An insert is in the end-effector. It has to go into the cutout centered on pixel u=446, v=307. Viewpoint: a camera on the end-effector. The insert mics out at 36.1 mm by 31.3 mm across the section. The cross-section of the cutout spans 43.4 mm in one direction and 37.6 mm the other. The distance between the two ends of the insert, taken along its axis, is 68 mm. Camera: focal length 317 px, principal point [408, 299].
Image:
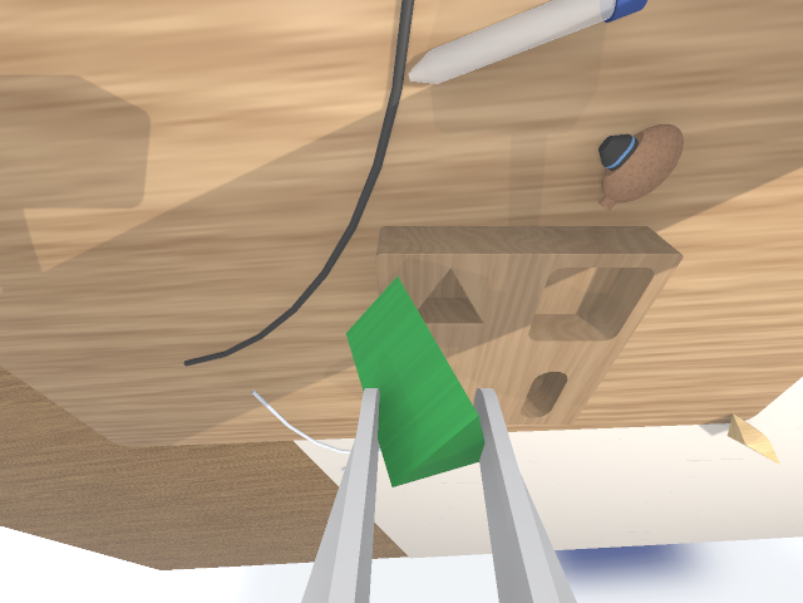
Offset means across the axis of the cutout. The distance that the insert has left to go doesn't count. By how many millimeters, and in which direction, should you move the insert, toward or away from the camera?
17 mm away from the camera
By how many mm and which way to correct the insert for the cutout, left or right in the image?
30 mm right
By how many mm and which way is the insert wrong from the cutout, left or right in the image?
30 mm left
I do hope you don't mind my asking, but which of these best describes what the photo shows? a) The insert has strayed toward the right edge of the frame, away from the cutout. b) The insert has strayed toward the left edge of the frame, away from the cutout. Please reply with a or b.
b
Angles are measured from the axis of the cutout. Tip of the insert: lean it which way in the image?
Right
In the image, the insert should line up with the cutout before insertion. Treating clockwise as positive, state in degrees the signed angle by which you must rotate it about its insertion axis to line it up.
-15°
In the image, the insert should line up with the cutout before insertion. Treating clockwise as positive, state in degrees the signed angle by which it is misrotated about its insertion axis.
+15°
